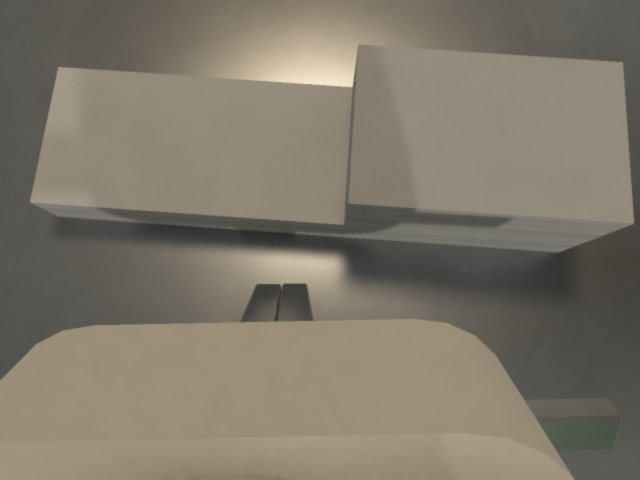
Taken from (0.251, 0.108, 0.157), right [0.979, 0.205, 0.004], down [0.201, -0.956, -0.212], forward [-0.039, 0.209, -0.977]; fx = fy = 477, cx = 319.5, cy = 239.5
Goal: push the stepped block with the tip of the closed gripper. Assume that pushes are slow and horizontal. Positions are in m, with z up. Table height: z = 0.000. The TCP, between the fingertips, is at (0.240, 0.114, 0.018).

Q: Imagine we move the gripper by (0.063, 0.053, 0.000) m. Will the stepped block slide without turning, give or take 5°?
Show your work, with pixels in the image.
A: The push goes from (282, 311) to (522, 183).
In the image, it goes mostly right.
The center of mass is at (367, 156).
The push's line passes below the center of mass.
Pushing right, below the center of mass, turns it counterclockwise.
Answer: No

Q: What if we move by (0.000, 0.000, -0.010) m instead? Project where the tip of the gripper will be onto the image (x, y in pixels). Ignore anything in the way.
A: (285, 313)

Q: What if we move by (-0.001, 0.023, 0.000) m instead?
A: (296, 234)
